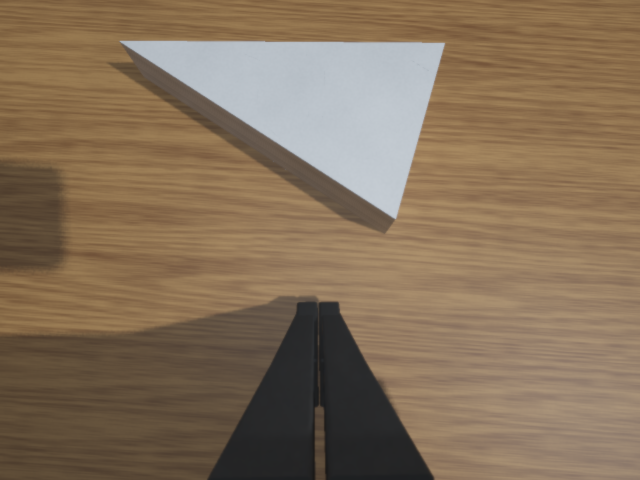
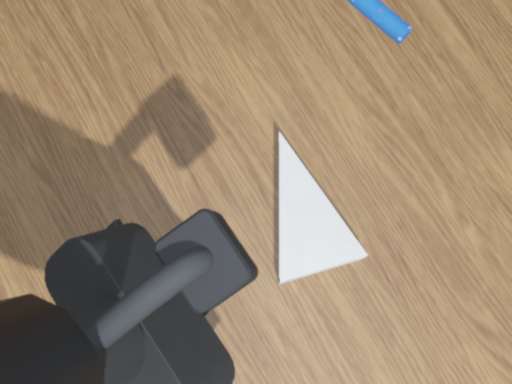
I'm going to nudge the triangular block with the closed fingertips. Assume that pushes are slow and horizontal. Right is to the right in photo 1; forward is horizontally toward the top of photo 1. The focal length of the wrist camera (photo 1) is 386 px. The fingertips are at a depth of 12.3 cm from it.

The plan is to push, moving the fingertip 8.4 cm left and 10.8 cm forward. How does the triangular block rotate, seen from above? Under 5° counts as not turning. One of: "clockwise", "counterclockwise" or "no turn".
no turn
